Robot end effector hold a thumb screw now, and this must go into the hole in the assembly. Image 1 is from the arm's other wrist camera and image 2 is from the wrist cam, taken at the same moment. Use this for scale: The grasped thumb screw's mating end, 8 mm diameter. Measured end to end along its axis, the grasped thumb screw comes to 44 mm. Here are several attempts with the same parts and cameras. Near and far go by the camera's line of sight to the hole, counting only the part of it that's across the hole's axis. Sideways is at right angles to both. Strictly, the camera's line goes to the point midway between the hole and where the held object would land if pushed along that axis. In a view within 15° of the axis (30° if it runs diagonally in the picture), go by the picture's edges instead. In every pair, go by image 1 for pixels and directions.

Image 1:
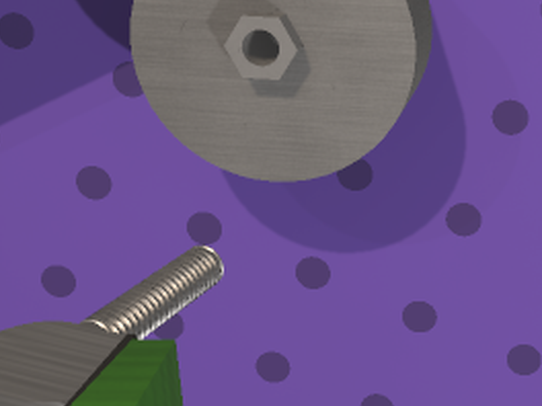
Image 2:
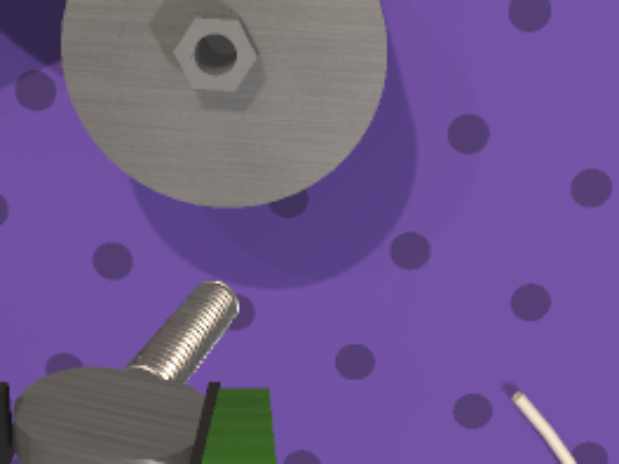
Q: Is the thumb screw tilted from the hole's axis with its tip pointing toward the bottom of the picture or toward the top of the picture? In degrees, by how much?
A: 0°

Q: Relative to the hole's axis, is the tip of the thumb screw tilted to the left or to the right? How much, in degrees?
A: 14° right

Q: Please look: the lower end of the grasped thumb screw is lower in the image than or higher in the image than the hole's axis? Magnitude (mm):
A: 28 mm lower
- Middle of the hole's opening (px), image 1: [260, 48]
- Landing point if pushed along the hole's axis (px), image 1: [294, 161]

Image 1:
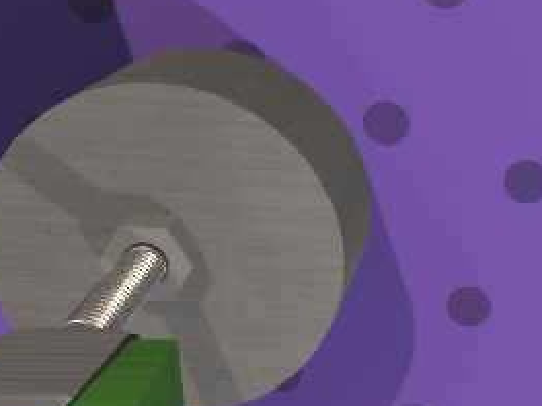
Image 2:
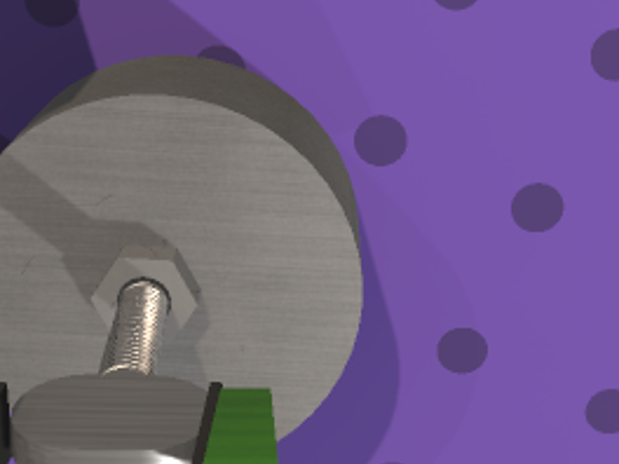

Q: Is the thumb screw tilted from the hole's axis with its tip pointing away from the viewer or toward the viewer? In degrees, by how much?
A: 4° away

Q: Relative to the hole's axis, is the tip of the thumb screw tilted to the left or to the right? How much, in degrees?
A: 1° left

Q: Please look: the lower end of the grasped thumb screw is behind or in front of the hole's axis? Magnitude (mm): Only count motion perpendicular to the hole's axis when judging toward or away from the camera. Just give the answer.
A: 0 mm
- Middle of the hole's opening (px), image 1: [145, 264]
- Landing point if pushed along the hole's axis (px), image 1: [145, 264]

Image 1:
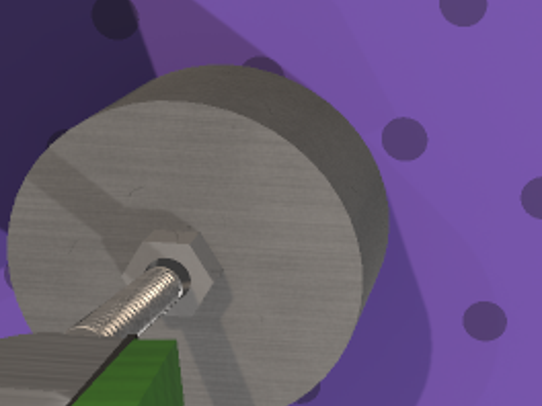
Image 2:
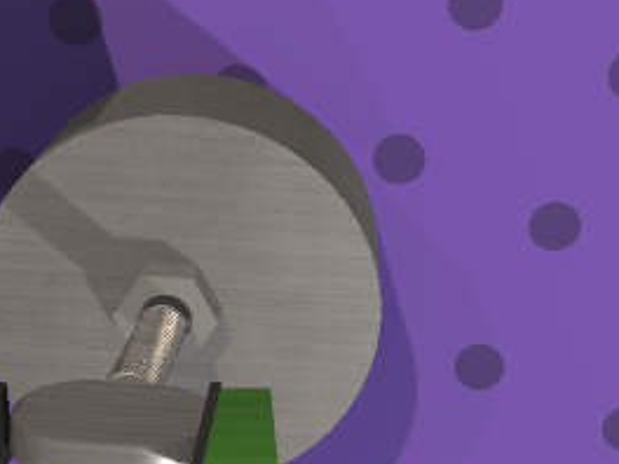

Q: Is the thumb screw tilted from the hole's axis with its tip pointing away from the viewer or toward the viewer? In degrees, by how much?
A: 6° away

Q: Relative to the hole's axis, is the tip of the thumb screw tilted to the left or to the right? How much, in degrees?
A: 5° right

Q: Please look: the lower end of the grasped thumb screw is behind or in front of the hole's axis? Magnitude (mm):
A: 0 mm
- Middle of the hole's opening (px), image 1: [167, 279]
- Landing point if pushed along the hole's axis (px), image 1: [167, 280]
